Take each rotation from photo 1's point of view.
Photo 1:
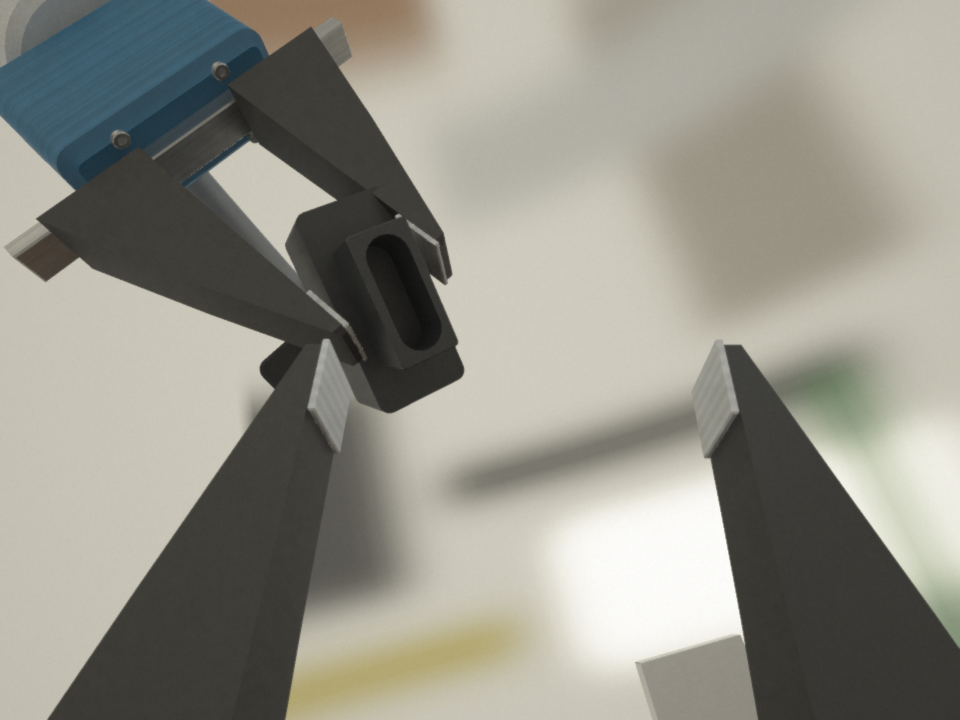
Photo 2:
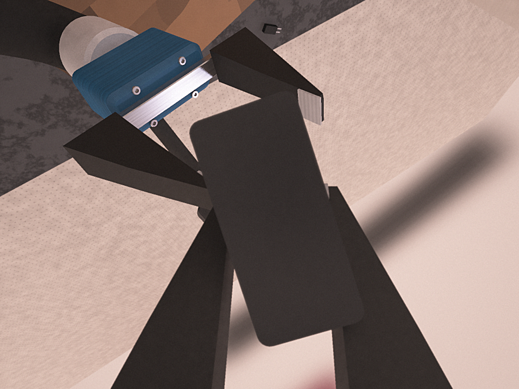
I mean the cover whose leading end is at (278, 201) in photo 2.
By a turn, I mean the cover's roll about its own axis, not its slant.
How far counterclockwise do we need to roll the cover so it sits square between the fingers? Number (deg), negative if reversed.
18.2

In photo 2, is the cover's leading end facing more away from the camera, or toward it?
Away

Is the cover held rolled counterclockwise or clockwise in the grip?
Clockwise
